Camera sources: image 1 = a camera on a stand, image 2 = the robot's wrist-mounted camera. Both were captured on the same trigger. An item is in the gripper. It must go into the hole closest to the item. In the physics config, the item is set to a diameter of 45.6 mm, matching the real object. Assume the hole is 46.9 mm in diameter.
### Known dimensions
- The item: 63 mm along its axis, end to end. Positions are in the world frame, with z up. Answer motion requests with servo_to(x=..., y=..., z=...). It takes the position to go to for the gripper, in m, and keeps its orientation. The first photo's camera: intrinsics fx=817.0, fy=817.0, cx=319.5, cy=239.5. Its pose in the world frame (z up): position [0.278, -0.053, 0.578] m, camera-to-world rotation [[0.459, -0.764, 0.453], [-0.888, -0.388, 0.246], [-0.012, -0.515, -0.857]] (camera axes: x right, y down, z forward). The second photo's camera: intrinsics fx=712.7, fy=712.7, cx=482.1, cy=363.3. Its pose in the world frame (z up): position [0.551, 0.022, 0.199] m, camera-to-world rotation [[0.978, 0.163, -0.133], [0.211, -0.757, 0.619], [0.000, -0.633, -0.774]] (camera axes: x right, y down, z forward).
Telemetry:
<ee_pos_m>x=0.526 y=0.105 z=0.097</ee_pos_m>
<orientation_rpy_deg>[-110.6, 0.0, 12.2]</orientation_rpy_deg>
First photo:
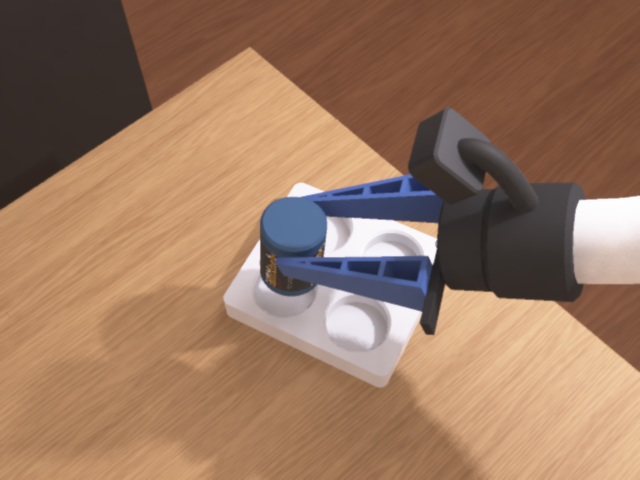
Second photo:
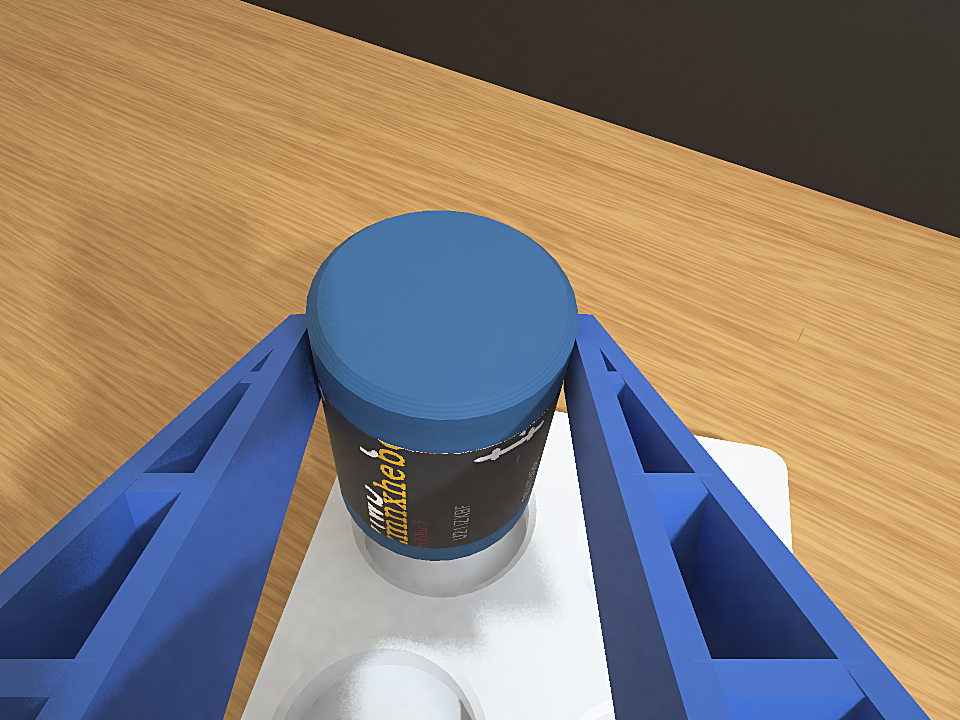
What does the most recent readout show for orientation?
[-110.6, 0.0, 12.2]
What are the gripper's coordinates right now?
x=0.526 y=0.105 z=0.097
